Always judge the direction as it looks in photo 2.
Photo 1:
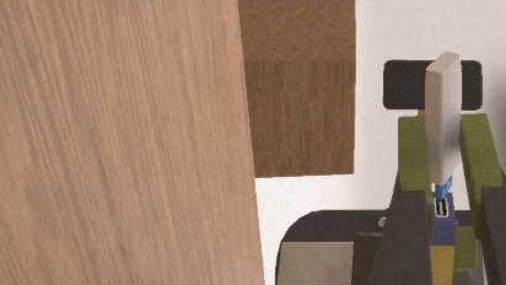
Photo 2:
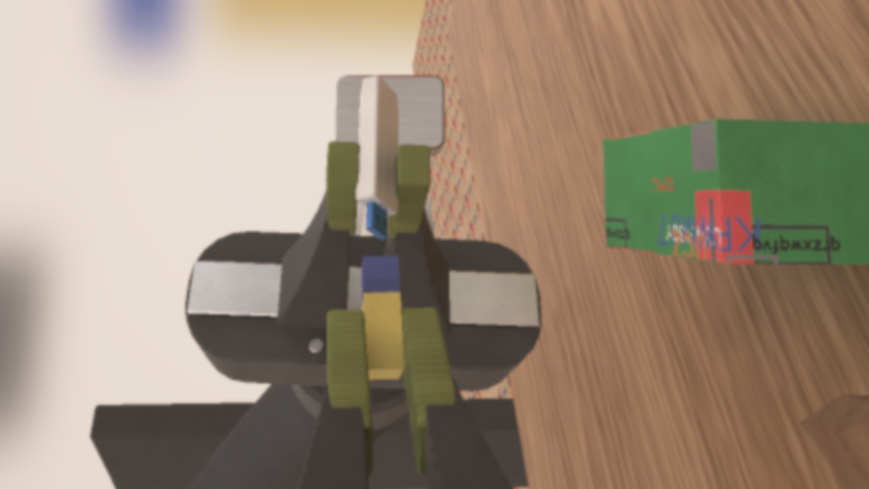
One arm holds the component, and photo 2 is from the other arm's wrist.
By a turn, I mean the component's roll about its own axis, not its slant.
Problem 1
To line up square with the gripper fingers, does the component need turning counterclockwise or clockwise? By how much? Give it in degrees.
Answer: clockwise, 30 deg
